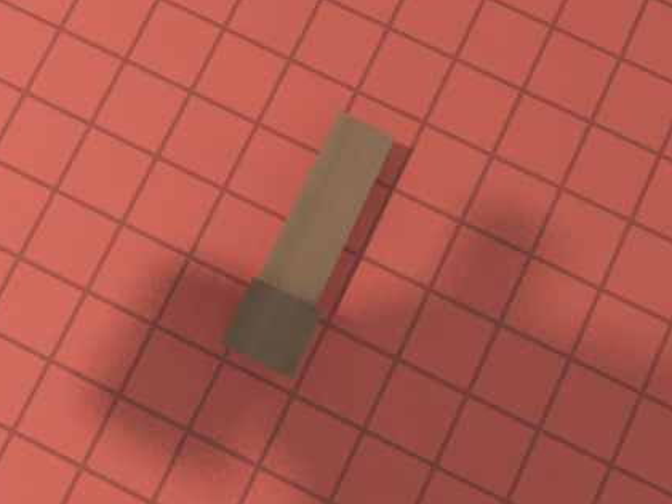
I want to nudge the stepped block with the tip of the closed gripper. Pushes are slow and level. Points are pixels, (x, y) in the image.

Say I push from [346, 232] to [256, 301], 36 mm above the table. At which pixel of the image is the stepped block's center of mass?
[295, 274]

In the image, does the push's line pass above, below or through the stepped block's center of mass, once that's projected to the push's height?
Through it

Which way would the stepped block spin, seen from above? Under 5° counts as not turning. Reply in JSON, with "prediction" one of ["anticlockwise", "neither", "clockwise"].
{"prediction": "neither"}
